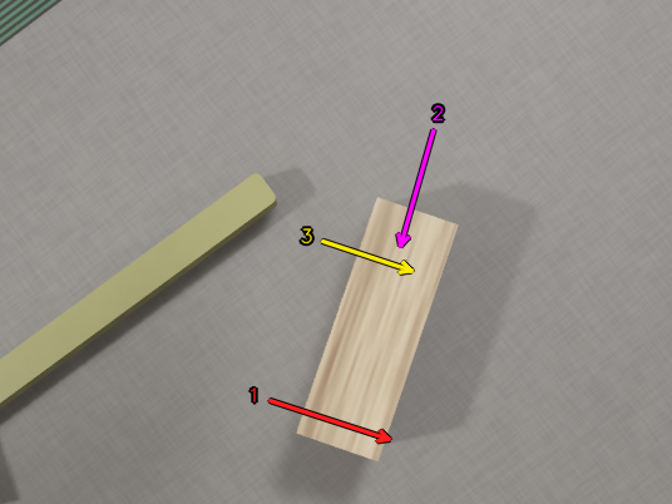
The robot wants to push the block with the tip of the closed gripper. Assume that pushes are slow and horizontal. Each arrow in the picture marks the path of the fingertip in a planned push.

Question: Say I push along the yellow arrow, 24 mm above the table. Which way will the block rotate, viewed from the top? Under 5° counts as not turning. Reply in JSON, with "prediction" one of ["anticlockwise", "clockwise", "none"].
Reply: {"prediction": "clockwise"}
